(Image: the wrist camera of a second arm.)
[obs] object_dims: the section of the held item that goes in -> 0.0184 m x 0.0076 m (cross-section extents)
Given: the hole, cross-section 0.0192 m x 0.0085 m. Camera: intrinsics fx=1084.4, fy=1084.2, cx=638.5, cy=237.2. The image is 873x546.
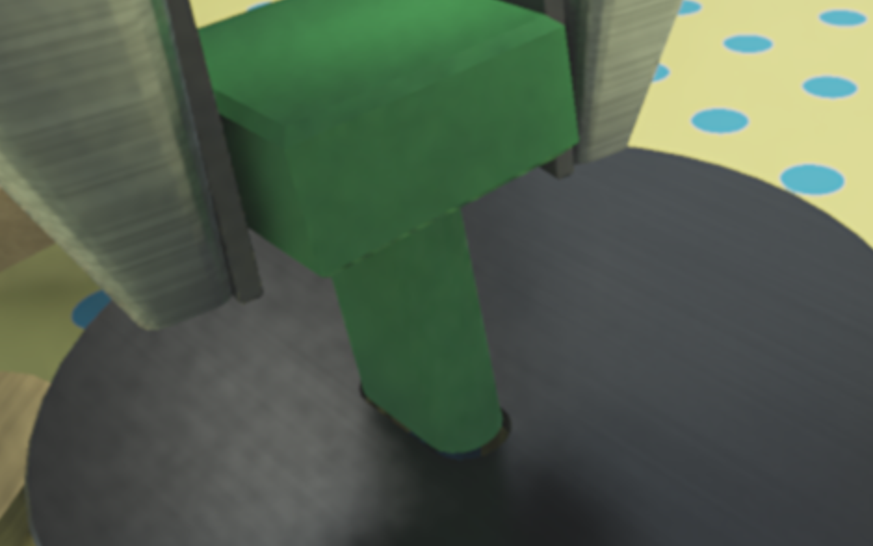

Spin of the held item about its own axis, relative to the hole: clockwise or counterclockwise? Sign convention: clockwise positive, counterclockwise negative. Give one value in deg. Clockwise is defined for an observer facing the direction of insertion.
+3
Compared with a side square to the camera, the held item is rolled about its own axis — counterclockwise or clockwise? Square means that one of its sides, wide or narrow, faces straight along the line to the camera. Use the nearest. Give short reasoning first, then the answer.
Across its tip, its midline runs from (399, 421) to (460, 382)
Square to the camera, that would run from (393, 411) to (467, 391)
So it's rolled about 28° counterclockwise
So: Counterclockwise
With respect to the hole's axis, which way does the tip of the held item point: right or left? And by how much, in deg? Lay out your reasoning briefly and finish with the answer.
Tip at (430, 401)
30 mm back along its center line: (366, 138)
If it were straight, that would be at (389, 136)
The difference has a component of 23.3 px left
At about 11.9 px/mm, that's 23.3 / 11.9 = 2.0 mm
Its back end leans asin(2.0 / 30) = 4° that way, so its tip points right
So: Right, 4°
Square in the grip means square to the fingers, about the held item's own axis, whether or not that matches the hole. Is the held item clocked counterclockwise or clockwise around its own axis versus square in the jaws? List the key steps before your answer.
Across its tip, its midline runs from (399, 421) to (460, 382)
Square in the fingers, that would run from (397, 419) to (463, 384)
So it's rolled about 6° counterclockwise
So: Counterclockwise
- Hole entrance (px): (433, 405)
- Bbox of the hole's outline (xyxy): [360, 357, 511, 458]
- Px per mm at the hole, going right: 10.1
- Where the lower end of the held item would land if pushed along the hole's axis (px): (431, 406)
